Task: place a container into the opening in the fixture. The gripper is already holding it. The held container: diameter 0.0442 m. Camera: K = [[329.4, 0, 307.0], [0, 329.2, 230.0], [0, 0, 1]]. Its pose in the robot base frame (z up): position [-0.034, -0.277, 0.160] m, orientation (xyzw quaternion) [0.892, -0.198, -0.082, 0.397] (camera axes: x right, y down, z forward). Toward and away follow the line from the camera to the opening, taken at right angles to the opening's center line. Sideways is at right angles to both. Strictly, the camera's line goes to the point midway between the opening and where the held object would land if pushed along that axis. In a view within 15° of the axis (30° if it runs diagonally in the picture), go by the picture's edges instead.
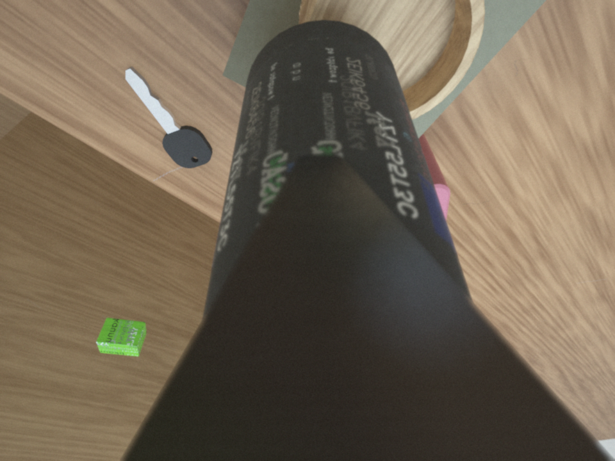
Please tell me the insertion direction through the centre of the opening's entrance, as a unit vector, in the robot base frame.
[0.00, 0.00, -1.00]
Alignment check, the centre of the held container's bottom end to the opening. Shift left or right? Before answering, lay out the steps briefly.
Leading end at (321, 98), opening at (391, 48)
Gap along the axis ≈ 12.4 mm
Pushed straight in, it lands at (319, 80)
Its miss has a component of 78.4 px left
Scale that way ≈ 3.31 px/mm
Offset = 78.4 / 3.31 = 23.7 mm
So: right
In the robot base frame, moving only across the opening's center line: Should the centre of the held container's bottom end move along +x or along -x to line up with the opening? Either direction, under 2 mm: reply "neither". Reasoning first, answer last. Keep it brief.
Move right ≈ 23.7 mm, along [1.00, -0.07, 0.00]
Move to the far side ≈ -1.2 mm, along [-0.07, -1.00, 0.00]
x: 23.7 × 1.0 + -1.2 × -0.07 = 23.8 mm
So: +x
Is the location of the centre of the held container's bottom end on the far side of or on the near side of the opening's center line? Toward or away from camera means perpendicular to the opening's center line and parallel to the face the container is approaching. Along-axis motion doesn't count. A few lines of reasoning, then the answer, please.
Leading end at (321, 98), opening at (391, 48)
Gap along the axis ≈ 12.4 mm
Pushed straight in, it lands at (319, 80)
Its miss has a component of 3.7 px to the far side
Scale that way ≈ 3.19 px/mm
Offset = 3.7 / 3.19 = 1.2 mm
So: far side
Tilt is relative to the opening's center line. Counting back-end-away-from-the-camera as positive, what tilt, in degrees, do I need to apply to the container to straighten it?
-5 degrees
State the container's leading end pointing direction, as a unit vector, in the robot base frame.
[0.04, 0.09, -1.00]
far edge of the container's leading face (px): (339, 148)
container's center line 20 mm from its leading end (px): (323, 141)
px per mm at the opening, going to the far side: 3.4
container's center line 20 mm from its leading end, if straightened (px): (324, 135)
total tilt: 5 degrees
